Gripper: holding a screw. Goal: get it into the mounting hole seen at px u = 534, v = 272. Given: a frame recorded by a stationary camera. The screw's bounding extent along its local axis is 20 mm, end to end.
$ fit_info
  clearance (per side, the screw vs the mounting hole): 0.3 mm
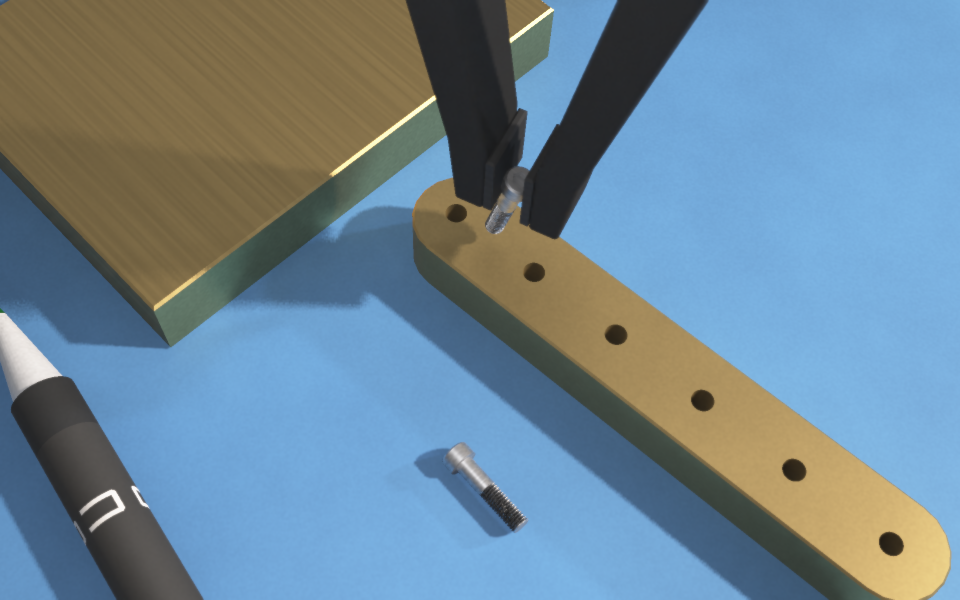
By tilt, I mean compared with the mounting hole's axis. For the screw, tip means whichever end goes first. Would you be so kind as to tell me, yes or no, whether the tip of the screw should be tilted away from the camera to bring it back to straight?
No

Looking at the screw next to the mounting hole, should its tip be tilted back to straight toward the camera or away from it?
Its tip should be tilted back toward the camera.

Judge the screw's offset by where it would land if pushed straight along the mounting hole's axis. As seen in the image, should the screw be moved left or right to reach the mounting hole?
Right

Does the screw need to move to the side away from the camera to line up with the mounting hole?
No

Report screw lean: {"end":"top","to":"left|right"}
{"end":"top","to":"right"}

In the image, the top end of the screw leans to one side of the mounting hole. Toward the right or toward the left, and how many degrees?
Toward the right, 12°
